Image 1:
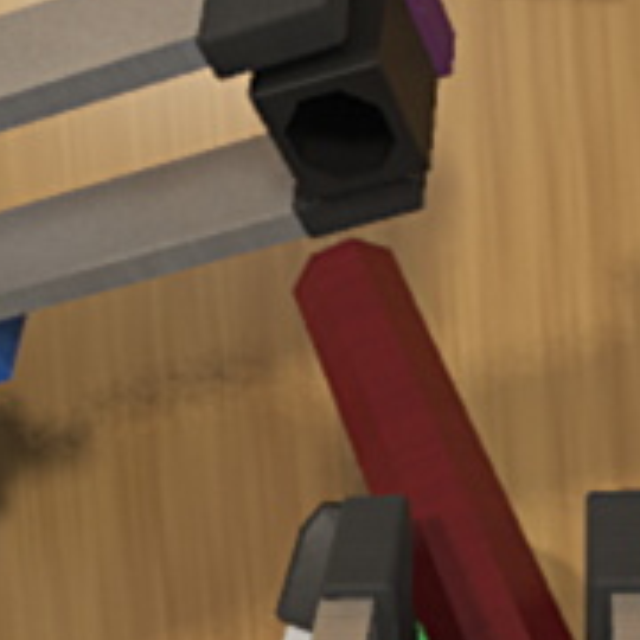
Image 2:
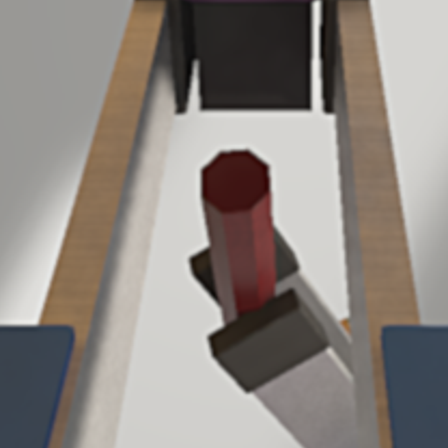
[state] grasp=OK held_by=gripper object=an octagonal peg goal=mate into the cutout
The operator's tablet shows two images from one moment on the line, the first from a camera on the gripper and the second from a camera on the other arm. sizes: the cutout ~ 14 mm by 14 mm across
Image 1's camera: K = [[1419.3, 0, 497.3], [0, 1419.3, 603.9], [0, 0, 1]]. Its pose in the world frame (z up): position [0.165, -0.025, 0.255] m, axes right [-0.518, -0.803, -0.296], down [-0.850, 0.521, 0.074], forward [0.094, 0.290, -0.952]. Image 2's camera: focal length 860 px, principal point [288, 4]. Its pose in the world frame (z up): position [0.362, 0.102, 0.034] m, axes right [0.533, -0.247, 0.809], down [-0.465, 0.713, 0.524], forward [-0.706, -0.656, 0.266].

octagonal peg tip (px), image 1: [348, 284]
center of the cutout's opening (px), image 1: [340, 136]
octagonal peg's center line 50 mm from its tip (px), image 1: [467, 564]
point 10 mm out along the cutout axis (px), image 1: [333, 187]
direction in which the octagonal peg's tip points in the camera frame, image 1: [-0.31, -0.73, 0.61]
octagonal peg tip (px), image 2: [235, 179]
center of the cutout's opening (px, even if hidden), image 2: [257, 81]
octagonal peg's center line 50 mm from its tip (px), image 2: [246, 282]
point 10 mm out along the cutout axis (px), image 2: [258, 127]
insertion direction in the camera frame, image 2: [0.00, -0.88, -0.48]
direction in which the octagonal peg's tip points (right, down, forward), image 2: [0.00, -0.64, -0.77]
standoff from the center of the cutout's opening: 23.4 mm
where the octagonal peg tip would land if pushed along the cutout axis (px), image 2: [231, 77]
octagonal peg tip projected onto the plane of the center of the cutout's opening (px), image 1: [363, 161]
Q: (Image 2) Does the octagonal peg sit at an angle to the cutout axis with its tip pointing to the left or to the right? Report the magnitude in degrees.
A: left, 2°
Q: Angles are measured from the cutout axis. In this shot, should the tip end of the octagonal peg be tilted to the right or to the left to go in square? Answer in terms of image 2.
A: It should be tilted to the right.
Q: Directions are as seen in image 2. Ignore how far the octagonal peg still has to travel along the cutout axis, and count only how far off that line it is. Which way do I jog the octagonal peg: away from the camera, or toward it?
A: toward
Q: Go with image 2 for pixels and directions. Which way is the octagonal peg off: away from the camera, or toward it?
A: away
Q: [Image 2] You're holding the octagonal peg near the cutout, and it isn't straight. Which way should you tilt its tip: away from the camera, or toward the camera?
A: away
